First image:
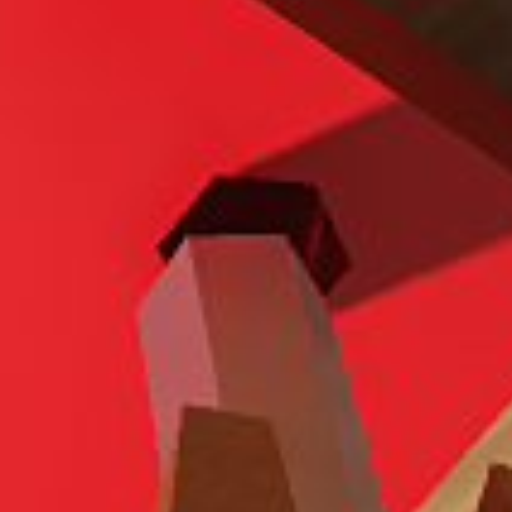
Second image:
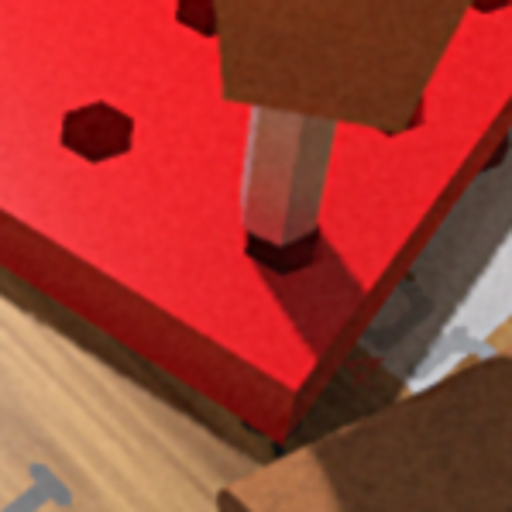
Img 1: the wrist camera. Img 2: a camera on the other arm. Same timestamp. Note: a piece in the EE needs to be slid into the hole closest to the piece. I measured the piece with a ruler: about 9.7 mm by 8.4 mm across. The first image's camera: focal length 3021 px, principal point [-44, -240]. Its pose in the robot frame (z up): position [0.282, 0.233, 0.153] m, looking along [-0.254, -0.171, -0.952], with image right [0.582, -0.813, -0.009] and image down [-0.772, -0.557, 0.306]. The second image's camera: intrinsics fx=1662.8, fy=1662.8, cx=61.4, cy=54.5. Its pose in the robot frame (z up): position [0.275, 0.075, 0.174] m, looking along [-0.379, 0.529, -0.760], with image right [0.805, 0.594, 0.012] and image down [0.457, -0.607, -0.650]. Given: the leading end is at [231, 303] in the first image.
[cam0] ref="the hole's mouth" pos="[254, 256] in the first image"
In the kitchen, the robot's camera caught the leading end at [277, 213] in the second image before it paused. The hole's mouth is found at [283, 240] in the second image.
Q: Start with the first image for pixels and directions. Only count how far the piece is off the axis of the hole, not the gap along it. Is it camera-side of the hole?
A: No.

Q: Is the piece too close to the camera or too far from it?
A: Too far

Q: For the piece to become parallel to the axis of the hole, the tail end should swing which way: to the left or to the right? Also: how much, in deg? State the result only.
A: 1.5 degrees left

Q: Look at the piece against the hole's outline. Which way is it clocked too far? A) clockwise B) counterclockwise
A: B

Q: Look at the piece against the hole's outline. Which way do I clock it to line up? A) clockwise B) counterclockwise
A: A
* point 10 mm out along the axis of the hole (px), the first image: [271, 351]
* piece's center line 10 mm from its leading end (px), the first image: [254, 408]
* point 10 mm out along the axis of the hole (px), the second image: [293, 189]
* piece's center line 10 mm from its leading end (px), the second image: [285, 163]
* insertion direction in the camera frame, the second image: [-0.01, 0.65, 0.76]
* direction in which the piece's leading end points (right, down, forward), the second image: [0.01, 0.63, 0.78]
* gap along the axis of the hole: 3.5 mm
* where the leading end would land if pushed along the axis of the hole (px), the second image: [274, 230]
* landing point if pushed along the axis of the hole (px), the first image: [226, 272]
